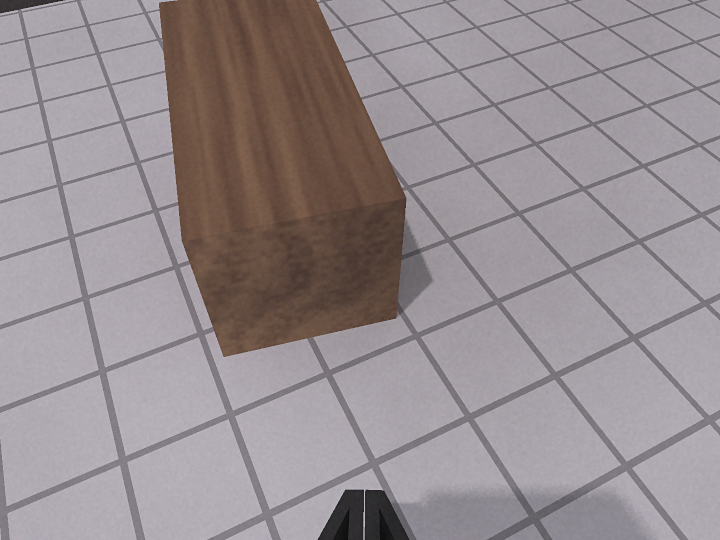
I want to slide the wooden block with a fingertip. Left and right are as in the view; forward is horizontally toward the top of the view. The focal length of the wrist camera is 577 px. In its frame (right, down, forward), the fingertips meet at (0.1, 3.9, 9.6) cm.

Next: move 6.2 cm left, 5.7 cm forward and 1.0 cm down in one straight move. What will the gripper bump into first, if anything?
Nothing

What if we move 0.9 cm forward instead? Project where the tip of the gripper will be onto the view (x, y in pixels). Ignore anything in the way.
(364, 448)

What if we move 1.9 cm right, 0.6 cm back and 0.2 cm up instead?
(487, 539)
